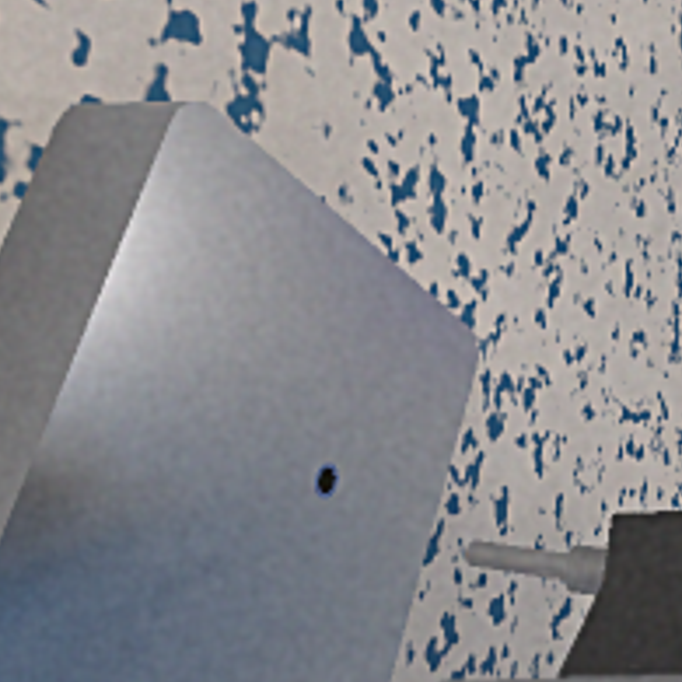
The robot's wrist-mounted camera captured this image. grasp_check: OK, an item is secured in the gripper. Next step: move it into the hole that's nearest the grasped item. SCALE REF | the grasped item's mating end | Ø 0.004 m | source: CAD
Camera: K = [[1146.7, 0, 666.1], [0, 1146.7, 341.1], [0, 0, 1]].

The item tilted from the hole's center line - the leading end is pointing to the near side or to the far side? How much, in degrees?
0.0°
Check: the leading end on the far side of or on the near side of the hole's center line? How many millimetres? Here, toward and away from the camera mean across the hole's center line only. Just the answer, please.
1.4 mm to the near side
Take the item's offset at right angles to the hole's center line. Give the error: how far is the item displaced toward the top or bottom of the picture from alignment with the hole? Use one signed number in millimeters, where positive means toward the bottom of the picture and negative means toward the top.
+8.1 mm
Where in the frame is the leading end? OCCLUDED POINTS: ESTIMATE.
[470, 552]
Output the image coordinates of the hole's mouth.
[326, 480]
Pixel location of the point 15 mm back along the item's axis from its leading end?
[557, 565]
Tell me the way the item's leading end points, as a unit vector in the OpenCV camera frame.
[-0.93, -0.06, 0.37]
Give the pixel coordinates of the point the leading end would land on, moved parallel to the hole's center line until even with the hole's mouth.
[312, 529]
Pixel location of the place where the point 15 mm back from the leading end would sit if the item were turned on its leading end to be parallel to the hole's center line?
[557, 565]
